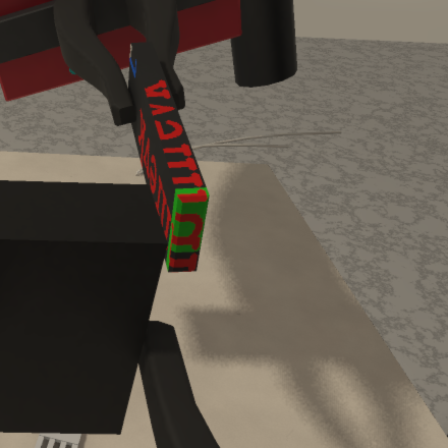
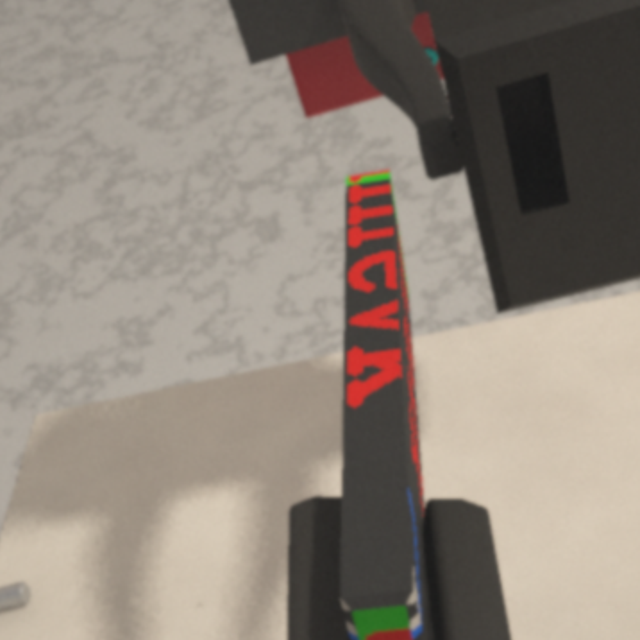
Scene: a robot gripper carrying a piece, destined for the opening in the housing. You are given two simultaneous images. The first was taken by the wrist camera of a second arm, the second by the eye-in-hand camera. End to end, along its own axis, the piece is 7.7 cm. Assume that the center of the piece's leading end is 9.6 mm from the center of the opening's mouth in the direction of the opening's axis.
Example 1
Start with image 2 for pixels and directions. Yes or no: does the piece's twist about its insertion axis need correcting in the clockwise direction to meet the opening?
No
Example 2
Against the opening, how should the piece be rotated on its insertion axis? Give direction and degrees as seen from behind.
Anticlockwise 6.1°
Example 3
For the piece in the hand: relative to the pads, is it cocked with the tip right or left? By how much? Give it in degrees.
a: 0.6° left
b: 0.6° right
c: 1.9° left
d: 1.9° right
d
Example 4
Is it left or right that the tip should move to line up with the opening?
right
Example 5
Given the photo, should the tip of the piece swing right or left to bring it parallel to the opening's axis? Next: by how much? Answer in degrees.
left, 1.4°
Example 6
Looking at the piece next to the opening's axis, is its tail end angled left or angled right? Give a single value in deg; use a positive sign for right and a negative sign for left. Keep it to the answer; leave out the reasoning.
-1.4
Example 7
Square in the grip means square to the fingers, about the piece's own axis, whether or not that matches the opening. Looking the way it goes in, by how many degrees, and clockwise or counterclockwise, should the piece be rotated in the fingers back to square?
It should be rotated 12.3° clockwise back to square.
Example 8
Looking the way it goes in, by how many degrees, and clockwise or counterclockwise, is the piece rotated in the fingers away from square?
It's rotated 12.3° counterclockwise away from square.
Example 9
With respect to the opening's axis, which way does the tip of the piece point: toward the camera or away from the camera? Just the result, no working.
away
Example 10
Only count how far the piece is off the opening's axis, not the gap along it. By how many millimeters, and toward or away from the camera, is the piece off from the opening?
1.8 mm away from the camera.
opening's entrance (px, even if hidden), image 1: [75, 259]
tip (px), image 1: [188, 238]
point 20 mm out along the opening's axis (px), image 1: [67, 200]
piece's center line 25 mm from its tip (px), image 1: [167, 170]
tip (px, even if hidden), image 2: [378, 233]
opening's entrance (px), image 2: [534, 147]
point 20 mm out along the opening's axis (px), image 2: [559, 218]
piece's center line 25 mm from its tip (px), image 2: [381, 334]
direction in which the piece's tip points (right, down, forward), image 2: [0.02, -0.64, 0.77]
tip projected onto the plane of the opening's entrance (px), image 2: [375, 200]
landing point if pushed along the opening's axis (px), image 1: [199, 269]
